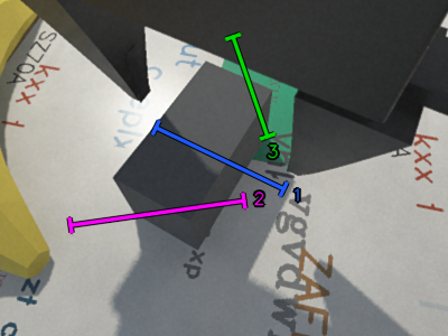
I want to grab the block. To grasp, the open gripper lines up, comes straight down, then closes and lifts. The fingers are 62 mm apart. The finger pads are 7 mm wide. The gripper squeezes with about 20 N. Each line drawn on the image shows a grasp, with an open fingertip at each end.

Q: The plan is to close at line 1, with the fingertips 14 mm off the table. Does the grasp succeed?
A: Yes
